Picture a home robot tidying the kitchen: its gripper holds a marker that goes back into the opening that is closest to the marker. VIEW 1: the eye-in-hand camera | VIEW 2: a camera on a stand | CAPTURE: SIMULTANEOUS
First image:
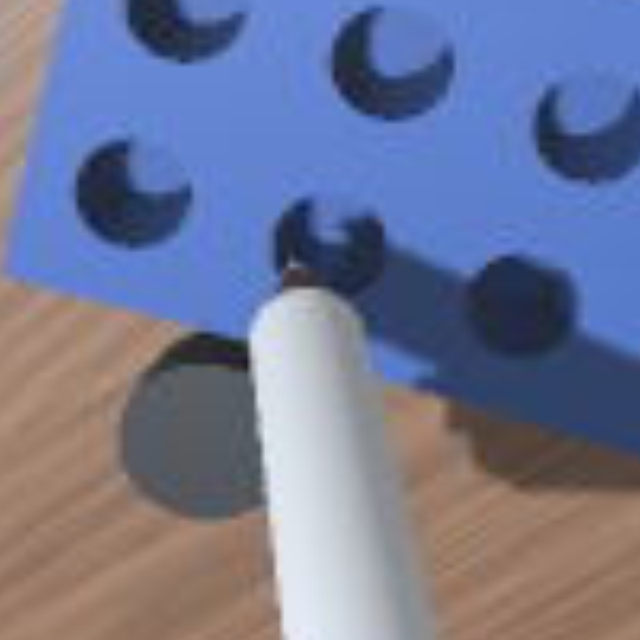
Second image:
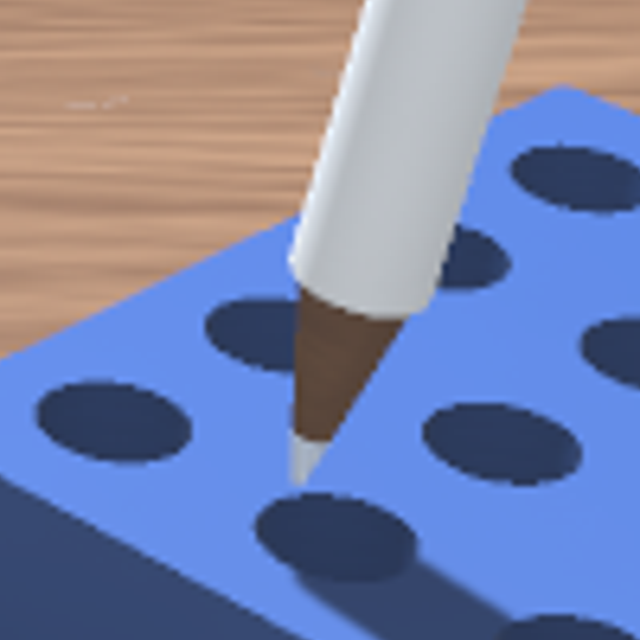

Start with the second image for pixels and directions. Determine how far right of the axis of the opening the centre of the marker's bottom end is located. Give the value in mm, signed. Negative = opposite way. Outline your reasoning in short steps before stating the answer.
Leading end at (297, 481), opening at (336, 537)
Gap along the axis ≈ 5.8 mm
Pushed straight in, it lands at (290, 525)
Its miss has a component of 47.8 px left
Scale that way ≈ 9.16 px/mm
Offset = 47.8 / 9.16 = 5.2 mm
So: -5.2
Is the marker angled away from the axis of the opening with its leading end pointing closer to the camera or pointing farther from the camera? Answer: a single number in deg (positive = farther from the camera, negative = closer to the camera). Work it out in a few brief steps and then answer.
If it were straight, the marker would be seen about 59° from end-on
It's seen about 57° from end-on
Its tail end leans 59 - 57 = 2° closer to the camera, so its leading end points farther from the camera
So: 2
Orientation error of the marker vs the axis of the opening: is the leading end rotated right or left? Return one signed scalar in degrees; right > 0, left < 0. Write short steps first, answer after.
Leading end at (297, 481)
50 mm back along its center line: (415, 100)
If it were straight, that would be at (358, 80)
The difference has a component of 59.3 px right
At about 9.61 px/mm, that's 59.3 / 9.61 = 6.2 mm
Its tail end leans asin(6.2 / 50) = 7° that way, so its leading end points left
So: -7
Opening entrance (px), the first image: (329, 248)
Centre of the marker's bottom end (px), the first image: (293, 265)
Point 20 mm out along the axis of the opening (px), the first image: (323, 298)
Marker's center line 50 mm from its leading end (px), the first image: (319, 412)
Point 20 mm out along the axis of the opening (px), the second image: (361, 382)
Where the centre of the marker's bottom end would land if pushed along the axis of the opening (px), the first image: (295, 251)
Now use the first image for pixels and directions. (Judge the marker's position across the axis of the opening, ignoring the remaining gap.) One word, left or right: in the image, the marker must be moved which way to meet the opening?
right
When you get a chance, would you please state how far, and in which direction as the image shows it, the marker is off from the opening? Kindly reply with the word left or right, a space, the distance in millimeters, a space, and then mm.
left 5.1 mm
